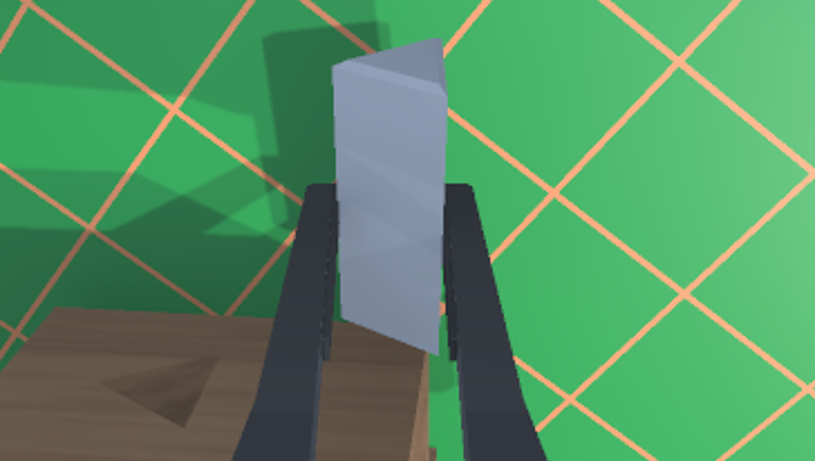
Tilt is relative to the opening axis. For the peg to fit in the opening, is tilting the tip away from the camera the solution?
No
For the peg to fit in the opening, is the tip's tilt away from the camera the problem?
Yes
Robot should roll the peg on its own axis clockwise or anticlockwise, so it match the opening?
clockwise
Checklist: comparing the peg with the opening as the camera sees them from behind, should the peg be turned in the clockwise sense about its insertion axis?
Yes
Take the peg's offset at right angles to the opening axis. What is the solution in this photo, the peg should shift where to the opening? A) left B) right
A
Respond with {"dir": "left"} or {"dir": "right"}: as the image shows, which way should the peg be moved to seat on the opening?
{"dir": "left"}
